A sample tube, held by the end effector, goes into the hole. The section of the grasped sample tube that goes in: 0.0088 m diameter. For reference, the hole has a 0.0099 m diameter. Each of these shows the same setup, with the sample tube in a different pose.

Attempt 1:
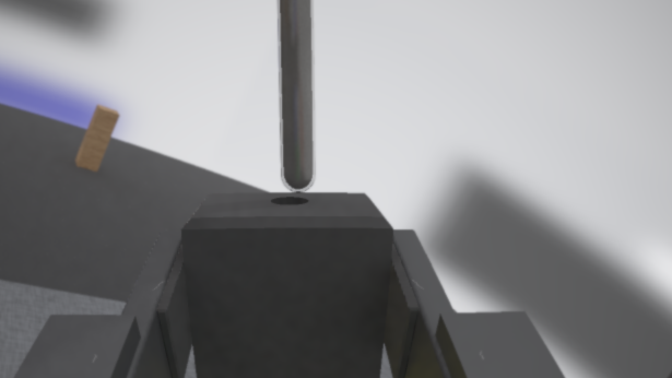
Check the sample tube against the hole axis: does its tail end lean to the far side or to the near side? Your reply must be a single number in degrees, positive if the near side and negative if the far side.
0.3
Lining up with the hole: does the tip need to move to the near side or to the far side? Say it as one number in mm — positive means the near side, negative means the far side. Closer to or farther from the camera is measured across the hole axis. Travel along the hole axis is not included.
-0.5
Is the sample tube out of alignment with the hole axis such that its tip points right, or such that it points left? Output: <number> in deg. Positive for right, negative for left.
1.0
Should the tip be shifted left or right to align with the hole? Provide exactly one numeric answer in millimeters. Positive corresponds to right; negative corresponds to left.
-2.3
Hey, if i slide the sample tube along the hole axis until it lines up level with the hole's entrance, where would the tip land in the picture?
[298, 201]

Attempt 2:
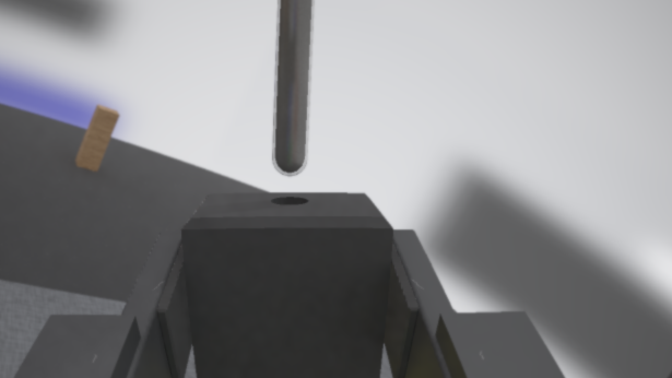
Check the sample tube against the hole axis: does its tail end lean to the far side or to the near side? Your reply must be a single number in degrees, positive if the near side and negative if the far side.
0.7
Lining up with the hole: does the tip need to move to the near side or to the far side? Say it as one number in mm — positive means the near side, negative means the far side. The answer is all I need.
-2.0
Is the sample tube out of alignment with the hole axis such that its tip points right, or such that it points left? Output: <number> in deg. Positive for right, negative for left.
-2.2
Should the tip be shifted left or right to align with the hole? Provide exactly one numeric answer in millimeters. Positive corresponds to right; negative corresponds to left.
0.1
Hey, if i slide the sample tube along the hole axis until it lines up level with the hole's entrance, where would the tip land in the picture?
[289, 202]

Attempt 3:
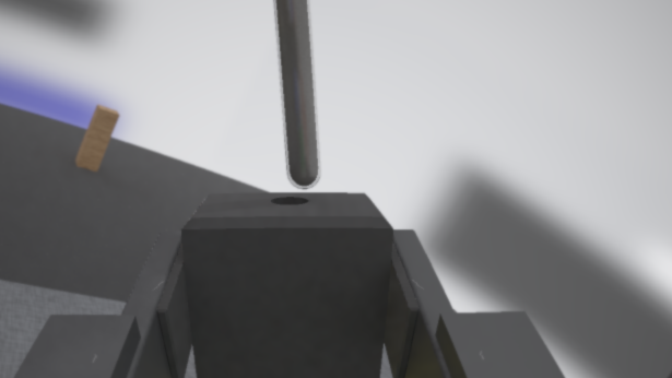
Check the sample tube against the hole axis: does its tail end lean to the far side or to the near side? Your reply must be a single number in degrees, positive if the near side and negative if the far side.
2.0
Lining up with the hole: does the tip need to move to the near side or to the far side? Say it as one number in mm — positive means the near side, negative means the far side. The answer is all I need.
1.4
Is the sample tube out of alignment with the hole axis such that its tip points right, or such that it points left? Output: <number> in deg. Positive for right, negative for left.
4.0
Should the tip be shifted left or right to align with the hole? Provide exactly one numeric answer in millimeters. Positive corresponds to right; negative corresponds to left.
-4.0
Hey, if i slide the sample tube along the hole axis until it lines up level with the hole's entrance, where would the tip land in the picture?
[304, 199]

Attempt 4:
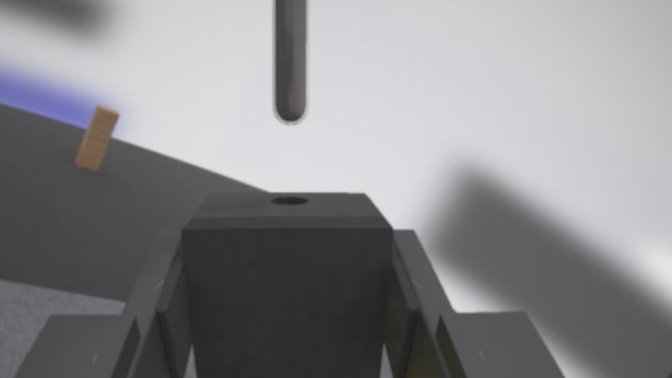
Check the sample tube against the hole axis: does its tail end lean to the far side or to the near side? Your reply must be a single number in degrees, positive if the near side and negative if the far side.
0.0
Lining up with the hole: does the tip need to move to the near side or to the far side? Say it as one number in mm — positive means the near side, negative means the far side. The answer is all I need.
-0.4
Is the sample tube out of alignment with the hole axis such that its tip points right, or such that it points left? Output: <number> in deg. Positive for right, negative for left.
-0.1
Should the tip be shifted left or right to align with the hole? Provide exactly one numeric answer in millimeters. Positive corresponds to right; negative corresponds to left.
-0.3
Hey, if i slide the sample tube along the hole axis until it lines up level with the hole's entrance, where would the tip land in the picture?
[290, 201]

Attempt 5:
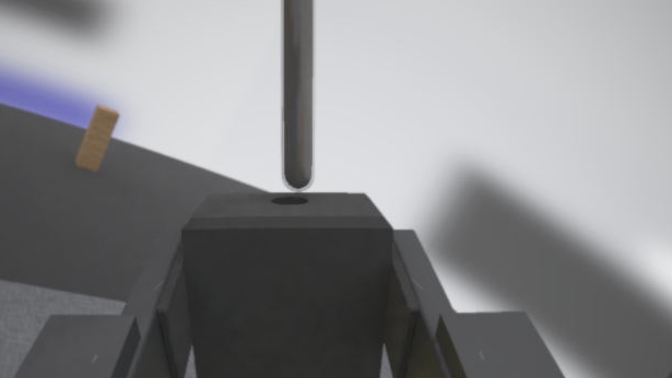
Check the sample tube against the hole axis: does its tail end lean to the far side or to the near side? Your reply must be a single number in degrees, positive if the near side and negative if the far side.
0.0
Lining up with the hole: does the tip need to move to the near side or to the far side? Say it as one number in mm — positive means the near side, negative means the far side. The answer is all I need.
6.0
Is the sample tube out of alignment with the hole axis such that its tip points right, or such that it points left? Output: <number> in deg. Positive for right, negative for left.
0.0
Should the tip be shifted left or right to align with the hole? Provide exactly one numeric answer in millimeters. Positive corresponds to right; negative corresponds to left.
-2.2
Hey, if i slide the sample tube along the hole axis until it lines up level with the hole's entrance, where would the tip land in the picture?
[298, 195]
